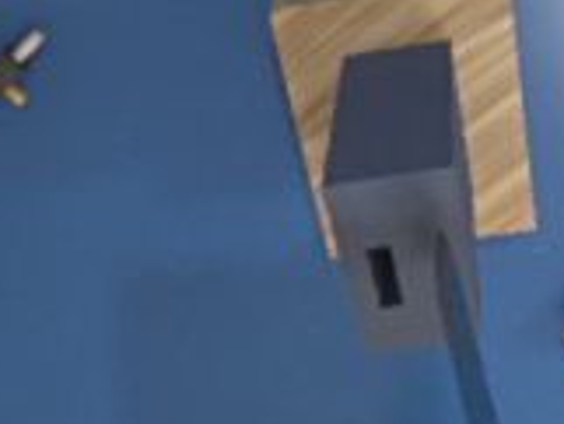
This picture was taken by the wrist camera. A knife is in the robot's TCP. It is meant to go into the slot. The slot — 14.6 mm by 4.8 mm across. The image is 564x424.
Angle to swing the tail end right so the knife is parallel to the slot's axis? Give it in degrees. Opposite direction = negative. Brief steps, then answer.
Tip at (438, 249)
30 mm back along its center line: (462, 347)
If it were straight, that would be at (440, 350)
The difference has a component of 22.2 px right
At about 5.87 px/mm, that's 22.2 / 5.87 = 3.8 mm
Its tail end leans asin(3.8 / 30) = 7° that way, so its tip points left
Answer: -7
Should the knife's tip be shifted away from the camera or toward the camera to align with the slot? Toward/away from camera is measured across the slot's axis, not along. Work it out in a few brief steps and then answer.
Tip at (438, 249), slot at (384, 277)
Gap along the axis ≈ 1.7 mm
Pushed straight in, it lands at (438, 244)
Its miss has a component of 33.2 px toward the camera
Scale that way ≈ 4.16 px/mm
Offset = 33.2 / 4.16 = 8.0 mm
Answer: Away
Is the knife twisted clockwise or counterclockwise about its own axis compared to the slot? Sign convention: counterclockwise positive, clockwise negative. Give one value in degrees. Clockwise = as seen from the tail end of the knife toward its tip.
-13
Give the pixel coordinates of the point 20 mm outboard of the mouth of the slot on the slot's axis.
(382, 342)
